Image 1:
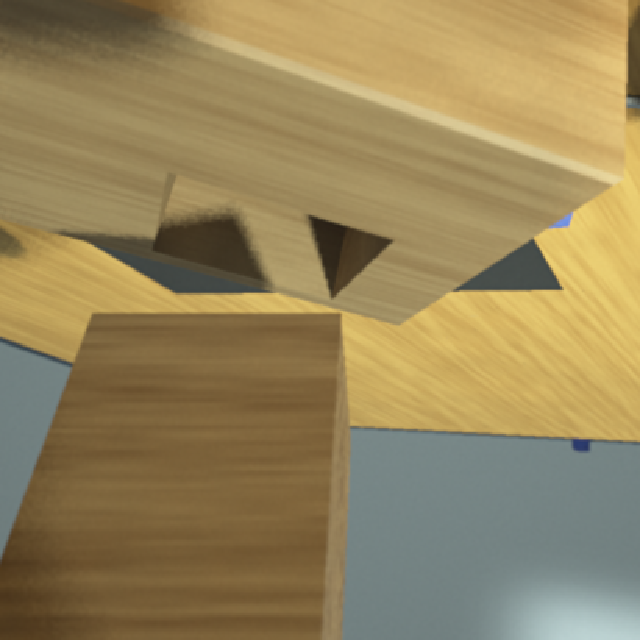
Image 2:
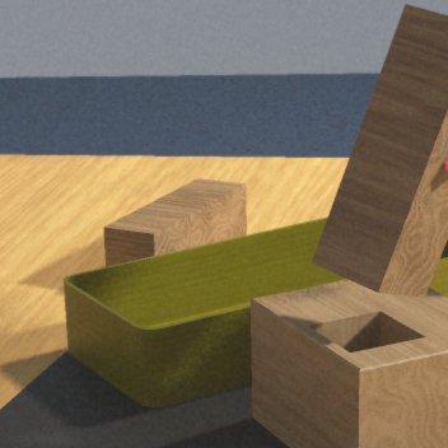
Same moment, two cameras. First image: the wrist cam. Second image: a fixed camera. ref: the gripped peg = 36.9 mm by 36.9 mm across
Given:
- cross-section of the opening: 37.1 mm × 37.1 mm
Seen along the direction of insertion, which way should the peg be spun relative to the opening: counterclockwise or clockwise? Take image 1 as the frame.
It should be spun clockwise.
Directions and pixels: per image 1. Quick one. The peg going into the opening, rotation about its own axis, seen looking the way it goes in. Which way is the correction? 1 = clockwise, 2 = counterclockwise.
1
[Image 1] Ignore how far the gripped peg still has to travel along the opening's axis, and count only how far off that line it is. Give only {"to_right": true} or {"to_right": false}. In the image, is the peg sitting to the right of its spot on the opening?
{"to_right": true}
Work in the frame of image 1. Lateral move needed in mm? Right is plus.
-1.2 mm
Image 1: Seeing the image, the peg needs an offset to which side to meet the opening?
The left
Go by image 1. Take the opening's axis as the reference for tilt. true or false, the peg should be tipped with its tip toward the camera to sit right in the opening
true
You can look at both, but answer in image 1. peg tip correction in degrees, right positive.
3.3
